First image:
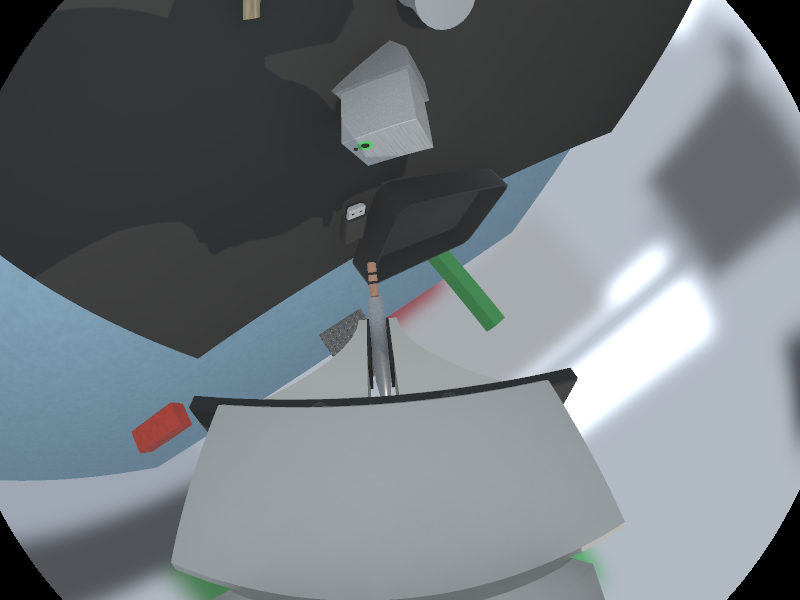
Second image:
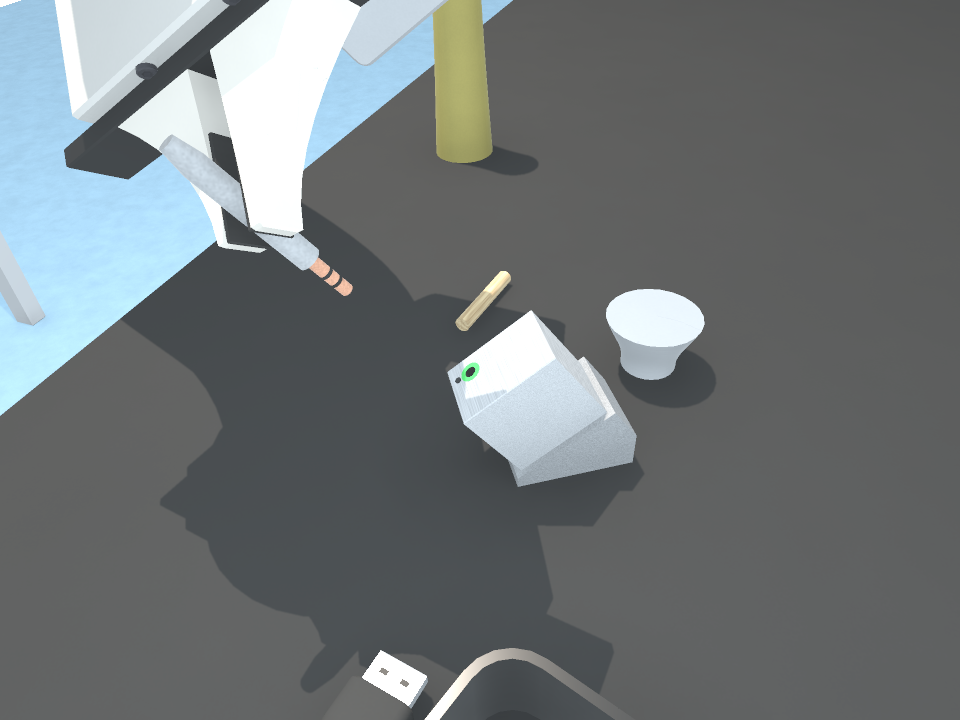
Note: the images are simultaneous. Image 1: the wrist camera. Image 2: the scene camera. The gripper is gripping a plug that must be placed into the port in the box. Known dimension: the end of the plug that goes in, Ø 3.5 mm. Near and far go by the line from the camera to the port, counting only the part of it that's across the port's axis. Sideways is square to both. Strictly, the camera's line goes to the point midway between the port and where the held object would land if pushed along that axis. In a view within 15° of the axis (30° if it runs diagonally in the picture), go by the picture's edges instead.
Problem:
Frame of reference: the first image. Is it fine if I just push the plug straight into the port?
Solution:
Not yet. Tilt the plug's back end 2 degrees toward the viewer, pivoting on its tip. Shift the plug 1.1 mm to the right and 6.5 mm toward the viewer. Then guide it straight in.
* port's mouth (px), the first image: [365, 145]
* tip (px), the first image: [371, 262]
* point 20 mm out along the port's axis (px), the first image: [368, 185]
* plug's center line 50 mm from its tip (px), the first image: [384, 384]
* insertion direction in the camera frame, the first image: [-0.09, -0.99, 0.04]
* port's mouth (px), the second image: [470, 371]
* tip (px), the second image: [348, 291]
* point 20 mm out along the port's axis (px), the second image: [430, 336]
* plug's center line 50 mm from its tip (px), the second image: [186, 159]
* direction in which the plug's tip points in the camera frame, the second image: [0.57, 0.50, 0.65]
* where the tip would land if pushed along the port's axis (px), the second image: [464, 390]
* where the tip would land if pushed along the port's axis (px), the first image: [363, 153]
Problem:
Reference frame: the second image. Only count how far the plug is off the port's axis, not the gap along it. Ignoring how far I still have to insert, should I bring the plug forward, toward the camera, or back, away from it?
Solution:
I should bring it back.
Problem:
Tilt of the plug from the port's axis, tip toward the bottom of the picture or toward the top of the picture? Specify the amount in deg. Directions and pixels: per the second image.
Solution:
up, 1 degree
